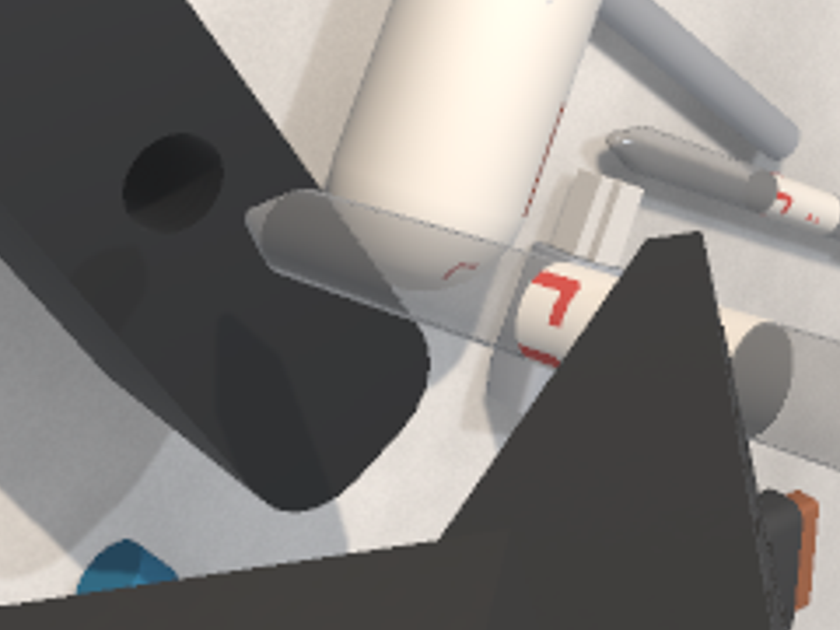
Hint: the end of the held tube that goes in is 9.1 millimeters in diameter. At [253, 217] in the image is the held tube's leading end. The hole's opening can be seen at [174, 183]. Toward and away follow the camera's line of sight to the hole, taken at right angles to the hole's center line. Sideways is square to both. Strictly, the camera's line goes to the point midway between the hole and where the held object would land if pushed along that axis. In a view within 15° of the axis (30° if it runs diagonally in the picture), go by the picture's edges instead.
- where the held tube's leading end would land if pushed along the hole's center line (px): [187, 181]
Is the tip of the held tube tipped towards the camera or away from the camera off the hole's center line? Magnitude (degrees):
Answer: 2° towards
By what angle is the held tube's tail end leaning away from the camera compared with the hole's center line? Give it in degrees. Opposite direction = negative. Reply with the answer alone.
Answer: 2
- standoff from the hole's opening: 16 mm
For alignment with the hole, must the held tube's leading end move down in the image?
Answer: yes
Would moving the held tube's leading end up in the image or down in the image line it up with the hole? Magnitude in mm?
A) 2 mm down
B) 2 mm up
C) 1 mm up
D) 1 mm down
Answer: D
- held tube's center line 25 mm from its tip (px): [399, 264]
